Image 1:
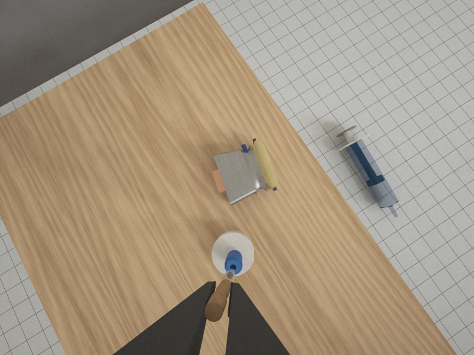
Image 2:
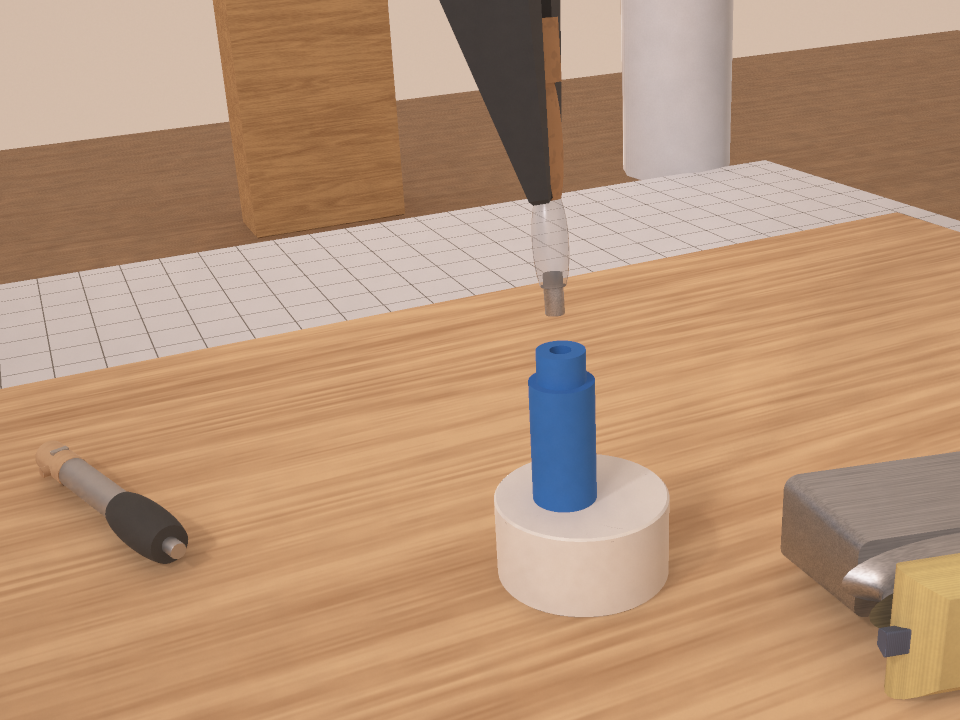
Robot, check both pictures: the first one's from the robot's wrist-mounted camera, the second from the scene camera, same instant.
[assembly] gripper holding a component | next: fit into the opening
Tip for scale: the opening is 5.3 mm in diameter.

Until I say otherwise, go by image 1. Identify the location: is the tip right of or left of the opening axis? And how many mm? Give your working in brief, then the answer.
Tip at (231, 271), opening at (233, 267)
Gap along the axis ≈ 8.6 mm
Pushed straight in, it lands at (232, 268)
Its miss has a component of 1.0 px left
Scale that way ≈ 1.19 px/mm
Offset = 1.0 / 1.19 = 0.8 mm
Final answer: left, 0.8 mm
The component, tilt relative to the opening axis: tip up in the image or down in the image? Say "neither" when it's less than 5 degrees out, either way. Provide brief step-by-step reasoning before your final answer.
Tip at (231, 271)
50 mm back along its center line: (219, 298)
If it were straight, that would be at (228, 294)
The difference has a component of 4.2 px down in the image
At about 1.83 px/mm, that's 4.2 / 1.83 = 2.3 mm
Its rear end leans asin(2.3 / 50) = 3° that way, so its tip points up in the image
Final answer: neither
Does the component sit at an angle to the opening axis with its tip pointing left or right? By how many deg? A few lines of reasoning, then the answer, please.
Tip at (231, 271)
50 mm back along its center line: (219, 298)
If it were straight, that would be at (228, 294)
The difference has a component of 8.5 px left
At about 1.72 px/mm, that's 8.5 / 1.72 = 4.9 mm
Its rear end leans asin(4.9 / 50) = 6° that way, so its tip points right
Final answer: right, 6 degrees
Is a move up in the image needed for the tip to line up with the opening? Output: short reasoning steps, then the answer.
Tip at (231, 271), opening at (233, 267)
Gap along the axis ≈ 8.6 mm
Pushed straight in, it lands at (232, 268)
Its miss has a component of 1.4 px down in the image
Scale that way ≈ 1.25 px/mm
Offset = 1.4 / 1.25 = 1.1 mm
Final answer: yes
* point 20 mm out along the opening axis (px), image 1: (232, 274)
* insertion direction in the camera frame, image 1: [0.02, 0.15, 0.99]
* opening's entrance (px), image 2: (560, 349)
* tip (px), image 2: (555, 314)
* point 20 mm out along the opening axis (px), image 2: (558, 268)
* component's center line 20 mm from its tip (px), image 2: (549, 229)
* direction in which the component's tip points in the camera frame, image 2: [0.08, 0.96, 0.28]
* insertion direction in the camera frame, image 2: [0.05, 0.92, 0.38]
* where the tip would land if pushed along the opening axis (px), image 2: (556, 348)
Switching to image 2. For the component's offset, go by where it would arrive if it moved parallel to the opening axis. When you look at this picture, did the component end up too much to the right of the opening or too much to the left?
left
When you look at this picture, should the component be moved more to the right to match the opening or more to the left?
right
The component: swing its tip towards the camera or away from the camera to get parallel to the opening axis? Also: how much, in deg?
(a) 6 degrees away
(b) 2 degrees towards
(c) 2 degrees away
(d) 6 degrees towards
a
